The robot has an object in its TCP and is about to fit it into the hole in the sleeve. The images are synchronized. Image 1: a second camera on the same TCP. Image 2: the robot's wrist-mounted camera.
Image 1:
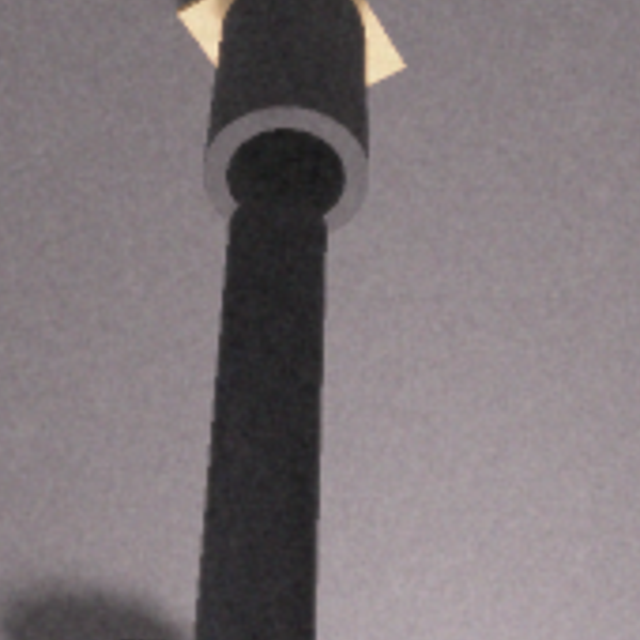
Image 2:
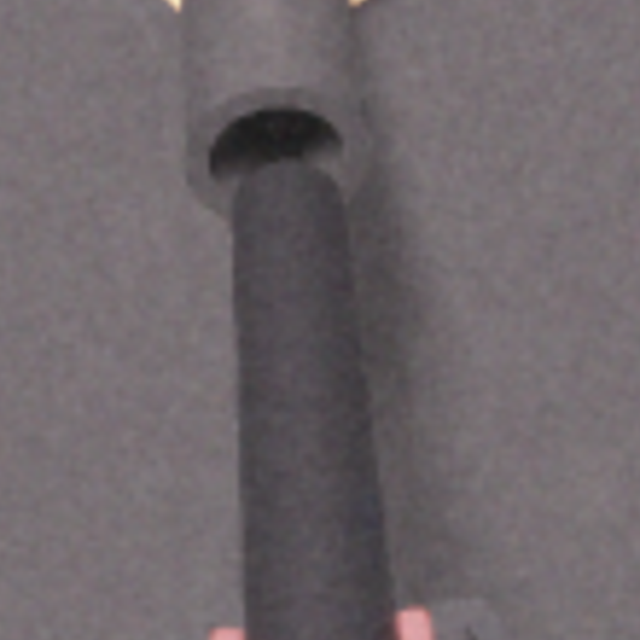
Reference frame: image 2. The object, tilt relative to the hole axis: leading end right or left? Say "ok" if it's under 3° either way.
ok
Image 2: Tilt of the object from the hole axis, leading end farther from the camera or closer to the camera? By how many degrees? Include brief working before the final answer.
If it were straight, the object would be seen about 46° from end-on
It's seen about 36° from end-on
Its tail end leans 46 - 36 = 10° closer to the camera, so its leading end points farther from the camera
Answer: 10° farther
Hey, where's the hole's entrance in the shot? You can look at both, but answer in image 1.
x=285, y=179
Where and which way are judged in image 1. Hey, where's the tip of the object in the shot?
x=277, y=227
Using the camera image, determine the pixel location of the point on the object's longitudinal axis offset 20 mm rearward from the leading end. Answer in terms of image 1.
x=265, y=439
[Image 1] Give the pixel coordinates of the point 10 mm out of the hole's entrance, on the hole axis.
x=281, y=256
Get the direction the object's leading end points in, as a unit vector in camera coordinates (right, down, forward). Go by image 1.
[0.05, -0.85, 0.53]
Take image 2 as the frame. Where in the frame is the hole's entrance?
x=277, y=158
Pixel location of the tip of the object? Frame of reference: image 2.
x=287, y=208
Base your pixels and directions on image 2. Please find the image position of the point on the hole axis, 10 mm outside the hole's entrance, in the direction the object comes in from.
x=285, y=263
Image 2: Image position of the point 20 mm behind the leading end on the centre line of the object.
x=303, y=407
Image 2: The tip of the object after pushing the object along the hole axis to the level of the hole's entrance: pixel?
x=282, y=151
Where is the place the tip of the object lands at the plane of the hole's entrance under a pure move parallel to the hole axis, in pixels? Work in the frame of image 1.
x=280, y=185
